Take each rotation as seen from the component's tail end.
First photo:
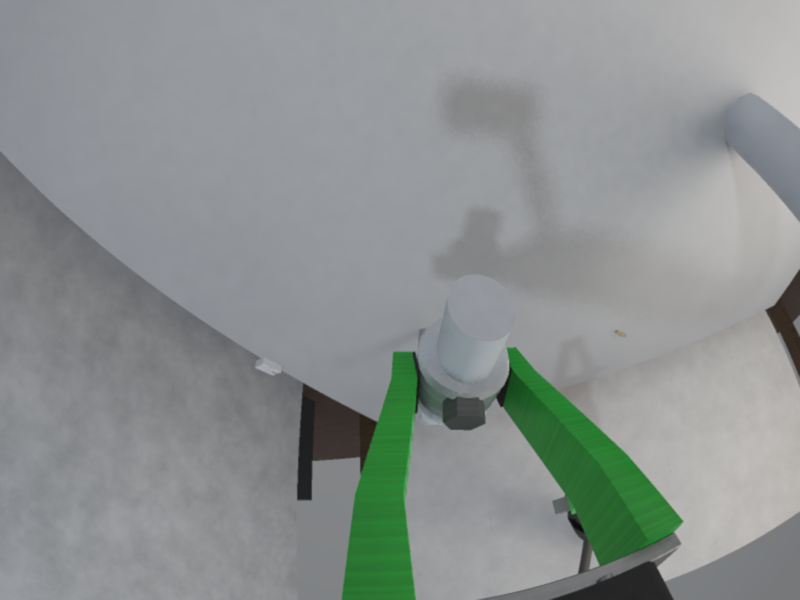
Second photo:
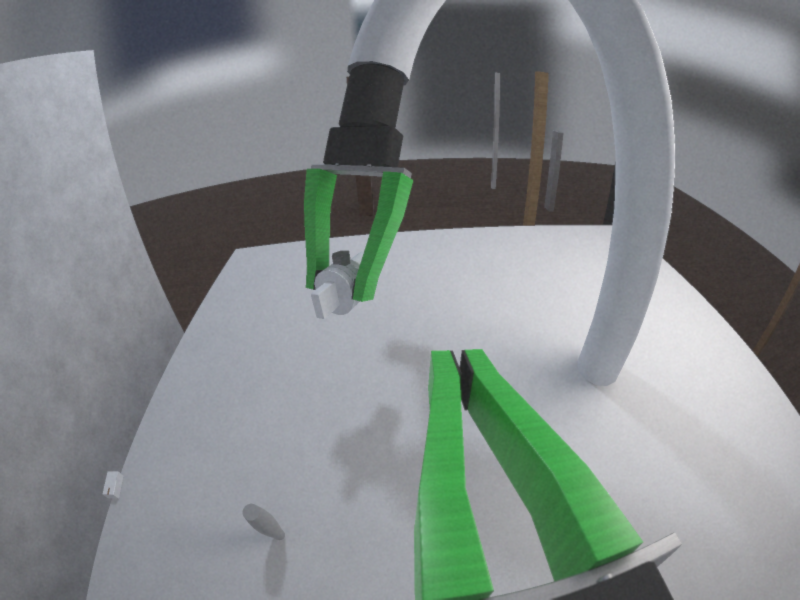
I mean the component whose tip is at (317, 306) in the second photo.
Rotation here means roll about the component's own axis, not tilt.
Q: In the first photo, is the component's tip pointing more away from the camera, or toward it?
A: Away
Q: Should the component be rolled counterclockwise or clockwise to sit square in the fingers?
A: Counterclockwise
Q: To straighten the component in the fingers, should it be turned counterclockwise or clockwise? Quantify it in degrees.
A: Counterclockwise, 7 degrees
